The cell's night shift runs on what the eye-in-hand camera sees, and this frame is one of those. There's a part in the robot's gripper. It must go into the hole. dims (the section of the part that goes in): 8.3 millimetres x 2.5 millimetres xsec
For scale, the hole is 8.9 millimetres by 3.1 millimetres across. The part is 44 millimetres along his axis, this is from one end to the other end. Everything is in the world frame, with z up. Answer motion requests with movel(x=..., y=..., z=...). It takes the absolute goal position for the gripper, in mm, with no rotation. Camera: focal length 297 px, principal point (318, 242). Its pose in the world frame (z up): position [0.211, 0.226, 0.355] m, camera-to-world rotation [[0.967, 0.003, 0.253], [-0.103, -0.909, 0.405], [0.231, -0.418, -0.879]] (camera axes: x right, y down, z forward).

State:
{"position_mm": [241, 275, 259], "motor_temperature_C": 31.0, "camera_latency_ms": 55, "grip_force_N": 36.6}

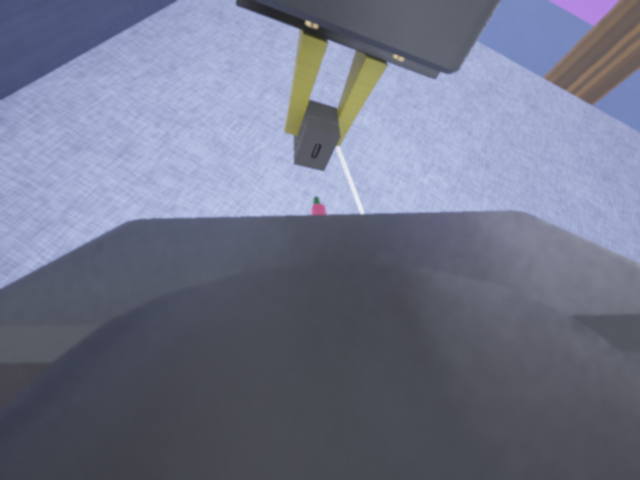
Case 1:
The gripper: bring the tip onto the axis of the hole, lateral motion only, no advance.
movel(x=242, y=275, z=263)
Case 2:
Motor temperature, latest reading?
31.0 C
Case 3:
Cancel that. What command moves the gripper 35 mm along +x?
movel(x=276, y=275, z=259)
